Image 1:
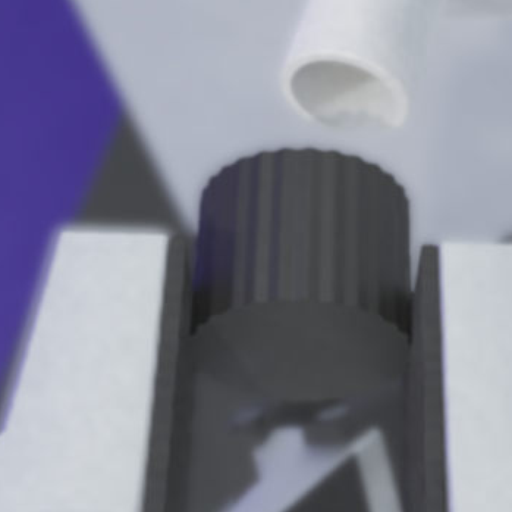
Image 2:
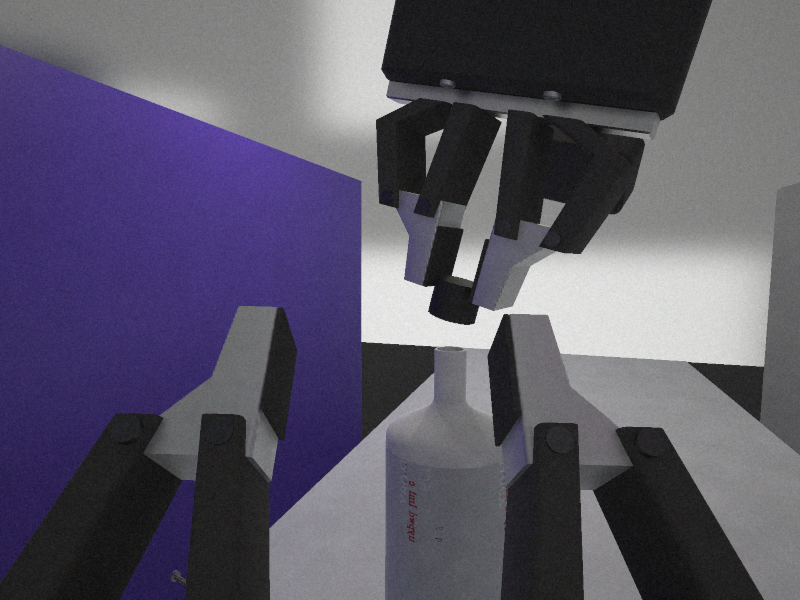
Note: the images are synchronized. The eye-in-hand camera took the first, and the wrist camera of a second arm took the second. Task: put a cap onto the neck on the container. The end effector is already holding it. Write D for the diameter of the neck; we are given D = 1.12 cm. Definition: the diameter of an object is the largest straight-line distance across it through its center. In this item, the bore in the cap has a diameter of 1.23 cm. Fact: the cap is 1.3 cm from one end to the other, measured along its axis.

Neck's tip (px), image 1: [343, 97]
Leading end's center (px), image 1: [304, 207]
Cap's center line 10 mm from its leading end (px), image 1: [301, 320]
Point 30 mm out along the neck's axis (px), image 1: [231, 419]
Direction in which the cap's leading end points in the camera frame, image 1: [0.02, -0.84, 0.54]
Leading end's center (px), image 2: [451, 316]
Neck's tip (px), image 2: [450, 348]
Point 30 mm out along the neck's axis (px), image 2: [451, 262]
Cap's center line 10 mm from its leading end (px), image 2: [458, 289]
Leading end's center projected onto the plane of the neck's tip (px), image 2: [450, 348]
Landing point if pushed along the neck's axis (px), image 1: [343, 95]
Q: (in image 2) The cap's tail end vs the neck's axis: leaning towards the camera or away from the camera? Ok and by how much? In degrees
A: 7° towards
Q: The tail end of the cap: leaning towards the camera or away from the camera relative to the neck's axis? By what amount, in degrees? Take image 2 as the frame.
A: 7° towards
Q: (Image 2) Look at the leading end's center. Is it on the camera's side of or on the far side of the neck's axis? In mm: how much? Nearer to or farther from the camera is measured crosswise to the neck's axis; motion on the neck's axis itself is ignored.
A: 0 mm
